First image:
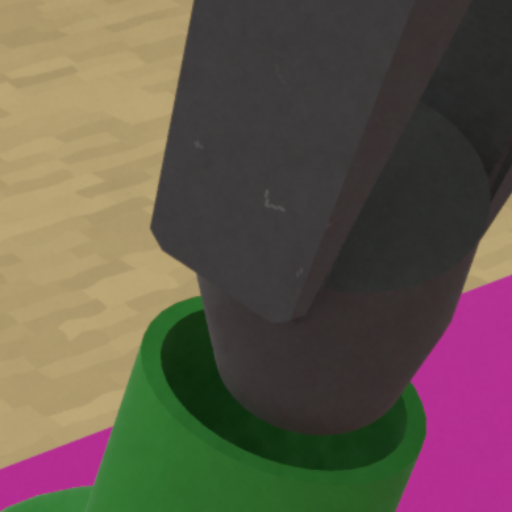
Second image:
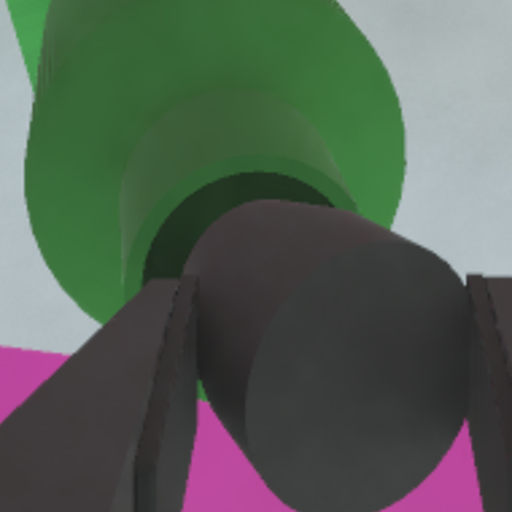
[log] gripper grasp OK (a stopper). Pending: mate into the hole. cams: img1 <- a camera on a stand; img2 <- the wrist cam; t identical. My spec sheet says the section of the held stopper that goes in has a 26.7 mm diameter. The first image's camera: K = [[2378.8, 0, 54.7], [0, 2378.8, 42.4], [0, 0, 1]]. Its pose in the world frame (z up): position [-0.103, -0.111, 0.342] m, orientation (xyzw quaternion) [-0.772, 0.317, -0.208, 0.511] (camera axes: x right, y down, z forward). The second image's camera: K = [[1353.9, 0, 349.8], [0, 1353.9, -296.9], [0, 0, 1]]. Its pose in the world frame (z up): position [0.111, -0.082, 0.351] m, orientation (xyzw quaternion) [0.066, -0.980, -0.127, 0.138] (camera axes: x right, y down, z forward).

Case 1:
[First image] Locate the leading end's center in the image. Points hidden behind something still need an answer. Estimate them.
(310, 357)
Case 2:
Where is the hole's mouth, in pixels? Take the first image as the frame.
(284, 384)
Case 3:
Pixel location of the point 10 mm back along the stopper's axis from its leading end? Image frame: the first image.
(322, 295)
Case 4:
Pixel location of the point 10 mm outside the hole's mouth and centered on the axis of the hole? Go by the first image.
(311, 310)
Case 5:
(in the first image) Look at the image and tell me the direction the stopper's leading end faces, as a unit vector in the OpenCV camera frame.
[-0.05, 0.72, 0.70]
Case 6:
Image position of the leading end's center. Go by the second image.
(255, 283)
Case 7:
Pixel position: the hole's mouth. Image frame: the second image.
(251, 280)
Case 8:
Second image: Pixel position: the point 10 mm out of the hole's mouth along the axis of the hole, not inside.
(261, 316)
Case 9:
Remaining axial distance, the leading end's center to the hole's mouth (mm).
4.9 mm
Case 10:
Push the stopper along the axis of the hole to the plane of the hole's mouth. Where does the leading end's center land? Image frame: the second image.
(251, 266)
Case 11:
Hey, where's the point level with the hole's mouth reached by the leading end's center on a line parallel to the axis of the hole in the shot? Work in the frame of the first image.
(297, 392)
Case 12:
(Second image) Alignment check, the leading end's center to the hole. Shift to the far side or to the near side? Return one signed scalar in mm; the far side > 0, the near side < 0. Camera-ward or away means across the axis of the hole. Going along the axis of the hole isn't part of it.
1.7
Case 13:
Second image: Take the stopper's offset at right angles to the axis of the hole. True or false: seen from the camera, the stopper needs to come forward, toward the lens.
False
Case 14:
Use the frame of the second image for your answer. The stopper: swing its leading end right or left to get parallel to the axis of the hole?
Right
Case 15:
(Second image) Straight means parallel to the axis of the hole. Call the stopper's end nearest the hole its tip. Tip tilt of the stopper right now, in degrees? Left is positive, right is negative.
+18.2°
